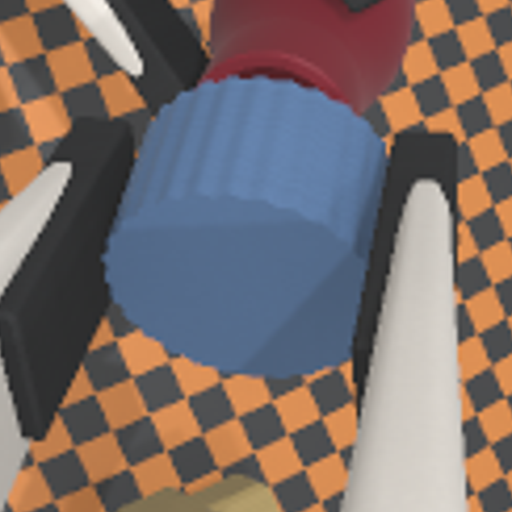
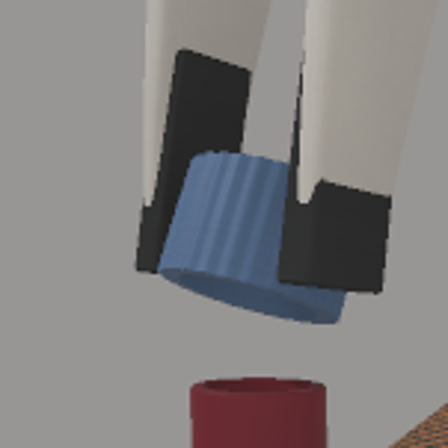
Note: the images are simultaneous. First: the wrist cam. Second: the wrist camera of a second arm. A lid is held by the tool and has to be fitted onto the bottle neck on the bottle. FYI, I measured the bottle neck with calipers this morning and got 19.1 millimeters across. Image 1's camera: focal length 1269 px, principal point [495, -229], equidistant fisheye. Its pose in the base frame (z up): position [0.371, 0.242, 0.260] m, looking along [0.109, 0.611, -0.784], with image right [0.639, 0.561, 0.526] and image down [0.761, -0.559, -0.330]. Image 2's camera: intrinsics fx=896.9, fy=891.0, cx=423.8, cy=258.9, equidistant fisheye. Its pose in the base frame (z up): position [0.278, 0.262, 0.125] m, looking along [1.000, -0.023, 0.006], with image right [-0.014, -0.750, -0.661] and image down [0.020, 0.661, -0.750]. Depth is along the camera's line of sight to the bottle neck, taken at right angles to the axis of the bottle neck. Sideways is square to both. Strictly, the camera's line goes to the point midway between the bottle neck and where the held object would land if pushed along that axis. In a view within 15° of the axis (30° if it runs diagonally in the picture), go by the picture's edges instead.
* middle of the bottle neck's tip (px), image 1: [269, 131]
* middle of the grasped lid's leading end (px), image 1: [269, 175]
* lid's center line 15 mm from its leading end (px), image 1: [244, 282]
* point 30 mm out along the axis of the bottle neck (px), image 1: [221, 261]
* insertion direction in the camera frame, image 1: [-0.02, -0.12, 0.99]
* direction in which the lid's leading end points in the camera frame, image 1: [0.02, -0.42, 0.91]
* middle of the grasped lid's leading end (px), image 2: [247, 297]
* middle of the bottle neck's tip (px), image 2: [258, 385]
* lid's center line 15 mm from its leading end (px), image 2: [276, 197]
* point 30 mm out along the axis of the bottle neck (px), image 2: [259, 169]
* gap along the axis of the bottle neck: 12.2 mm
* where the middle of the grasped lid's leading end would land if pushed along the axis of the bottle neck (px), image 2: [248, 384]
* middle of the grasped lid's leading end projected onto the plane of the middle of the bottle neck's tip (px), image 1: [285, 128]

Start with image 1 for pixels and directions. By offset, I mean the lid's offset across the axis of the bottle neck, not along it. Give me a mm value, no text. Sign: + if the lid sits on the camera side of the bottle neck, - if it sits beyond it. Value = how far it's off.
1.0

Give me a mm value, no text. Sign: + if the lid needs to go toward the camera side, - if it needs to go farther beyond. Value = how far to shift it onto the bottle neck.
-1.0

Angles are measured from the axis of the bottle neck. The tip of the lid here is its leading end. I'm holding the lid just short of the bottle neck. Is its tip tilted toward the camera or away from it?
Toward the camera.

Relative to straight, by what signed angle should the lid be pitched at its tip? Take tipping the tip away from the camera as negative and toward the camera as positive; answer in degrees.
-18°

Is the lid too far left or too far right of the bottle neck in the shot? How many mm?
Right, 1.5 mm

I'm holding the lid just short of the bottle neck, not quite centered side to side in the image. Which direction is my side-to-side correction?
Leftward.

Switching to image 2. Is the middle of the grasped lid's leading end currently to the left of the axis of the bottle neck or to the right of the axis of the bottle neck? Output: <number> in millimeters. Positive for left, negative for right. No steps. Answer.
1.4

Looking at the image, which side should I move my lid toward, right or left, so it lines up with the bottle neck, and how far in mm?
Right, 1.4 mm
